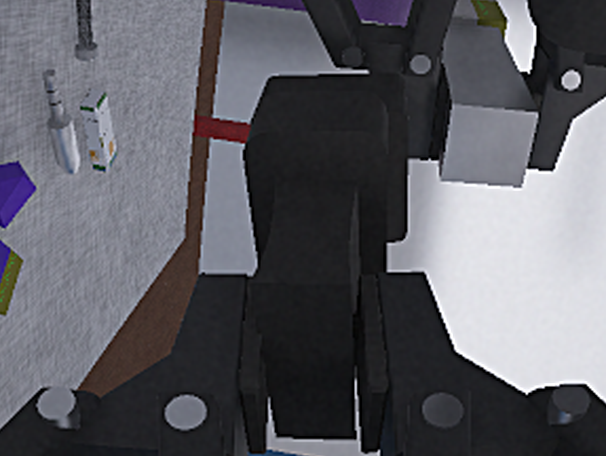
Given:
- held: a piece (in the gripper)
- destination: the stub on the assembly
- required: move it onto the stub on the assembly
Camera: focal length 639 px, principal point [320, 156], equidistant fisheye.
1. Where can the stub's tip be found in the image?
[488, 147]

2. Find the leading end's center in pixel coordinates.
[337, 135]

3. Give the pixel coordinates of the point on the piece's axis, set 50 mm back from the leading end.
[318, 289]

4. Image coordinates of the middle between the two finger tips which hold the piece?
[312, 311]

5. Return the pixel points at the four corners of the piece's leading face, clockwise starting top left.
[264, 75], [404, 72], [403, 191], [277, 192]

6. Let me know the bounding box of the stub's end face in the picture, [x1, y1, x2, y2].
[440, 104, 539, 188]

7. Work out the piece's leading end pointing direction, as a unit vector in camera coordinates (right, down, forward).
[0.08, -0.49, 0.87]

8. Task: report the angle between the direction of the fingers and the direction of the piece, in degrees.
7°

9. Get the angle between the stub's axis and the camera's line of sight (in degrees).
30°

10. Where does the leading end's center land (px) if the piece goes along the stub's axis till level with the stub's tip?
[338, 127]

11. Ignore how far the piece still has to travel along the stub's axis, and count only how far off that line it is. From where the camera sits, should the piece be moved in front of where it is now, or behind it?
behind

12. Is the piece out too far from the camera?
No

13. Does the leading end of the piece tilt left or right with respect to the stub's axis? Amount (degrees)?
Left, 1°

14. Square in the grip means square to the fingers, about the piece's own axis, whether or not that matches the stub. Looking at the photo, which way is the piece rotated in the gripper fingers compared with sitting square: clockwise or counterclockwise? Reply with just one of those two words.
counterclockwise

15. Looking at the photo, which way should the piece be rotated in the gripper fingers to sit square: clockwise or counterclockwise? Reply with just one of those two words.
clockwise

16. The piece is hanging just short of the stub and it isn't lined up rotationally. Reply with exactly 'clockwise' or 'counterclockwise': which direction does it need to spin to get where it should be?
clockwise
